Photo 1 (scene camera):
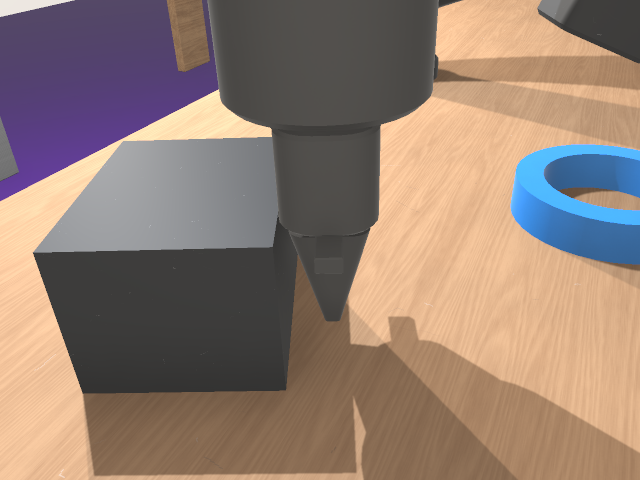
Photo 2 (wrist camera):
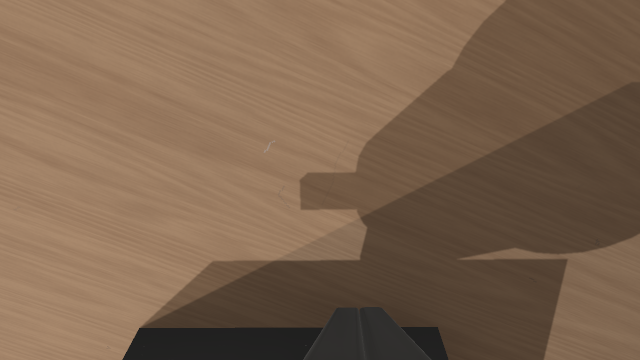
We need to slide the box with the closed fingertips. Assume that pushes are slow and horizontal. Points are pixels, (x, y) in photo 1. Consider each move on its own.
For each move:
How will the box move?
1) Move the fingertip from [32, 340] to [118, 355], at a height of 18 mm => It slides, and turns counterclockwise by about 20° (seen from above).
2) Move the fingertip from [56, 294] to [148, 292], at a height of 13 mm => It slides along with almost no turn.
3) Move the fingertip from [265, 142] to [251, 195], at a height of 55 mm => It slides, and turns clockwise by about 20° (seen from above).
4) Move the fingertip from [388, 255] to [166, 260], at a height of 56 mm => It slides, and turns clockwise by about 25° (seen from above).
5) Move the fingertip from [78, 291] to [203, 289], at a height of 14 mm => It slides along with almost no turn.
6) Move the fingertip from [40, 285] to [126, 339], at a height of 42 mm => It slides, and turns counterclockwise by about 30° (seen from above).
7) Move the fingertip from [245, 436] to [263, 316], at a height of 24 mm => It slides, and turns counterclockwise by about 20° (seen from above).
